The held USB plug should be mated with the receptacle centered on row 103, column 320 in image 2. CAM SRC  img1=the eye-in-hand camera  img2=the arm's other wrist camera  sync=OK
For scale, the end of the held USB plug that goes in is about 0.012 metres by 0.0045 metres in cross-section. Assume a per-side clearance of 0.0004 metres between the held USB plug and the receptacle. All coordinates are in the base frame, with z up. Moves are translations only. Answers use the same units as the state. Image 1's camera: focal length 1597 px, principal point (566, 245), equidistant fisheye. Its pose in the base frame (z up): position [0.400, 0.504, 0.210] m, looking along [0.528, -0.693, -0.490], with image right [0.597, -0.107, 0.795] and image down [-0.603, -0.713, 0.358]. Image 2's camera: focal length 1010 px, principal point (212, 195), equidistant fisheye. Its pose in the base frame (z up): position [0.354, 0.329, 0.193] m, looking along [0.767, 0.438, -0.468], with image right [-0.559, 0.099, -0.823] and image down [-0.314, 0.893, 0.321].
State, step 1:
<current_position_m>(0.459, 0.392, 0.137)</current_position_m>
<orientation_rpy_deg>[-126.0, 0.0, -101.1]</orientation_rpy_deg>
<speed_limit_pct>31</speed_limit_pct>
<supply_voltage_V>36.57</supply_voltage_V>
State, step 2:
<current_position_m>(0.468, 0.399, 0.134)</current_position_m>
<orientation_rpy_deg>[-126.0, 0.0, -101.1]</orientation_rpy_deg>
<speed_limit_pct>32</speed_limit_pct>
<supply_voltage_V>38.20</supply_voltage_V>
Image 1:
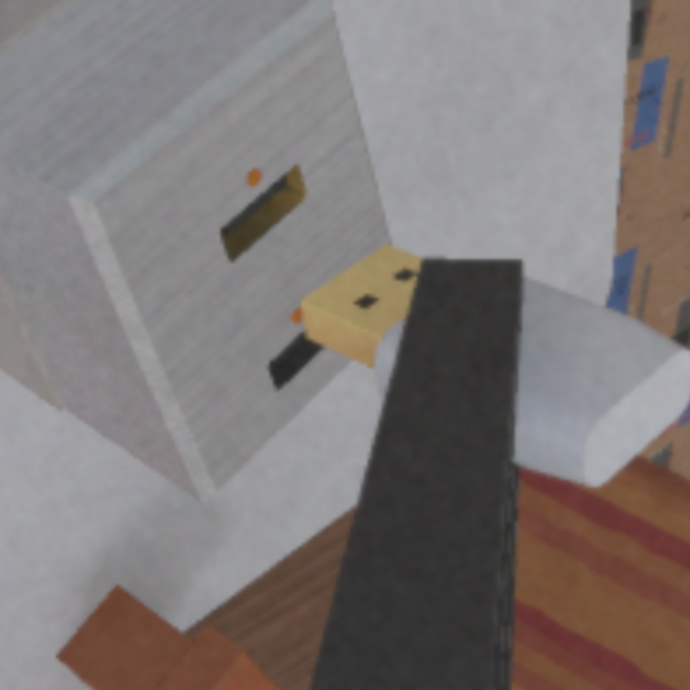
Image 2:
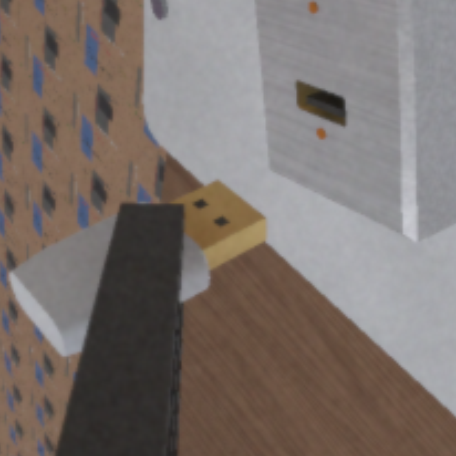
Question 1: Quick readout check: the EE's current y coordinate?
0.399 m
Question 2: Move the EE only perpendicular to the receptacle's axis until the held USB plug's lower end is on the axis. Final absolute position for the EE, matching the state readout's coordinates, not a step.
(0.477, 0.391, 0.134)
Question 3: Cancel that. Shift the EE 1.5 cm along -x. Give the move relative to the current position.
(-0.015, 0.000, 0.000)
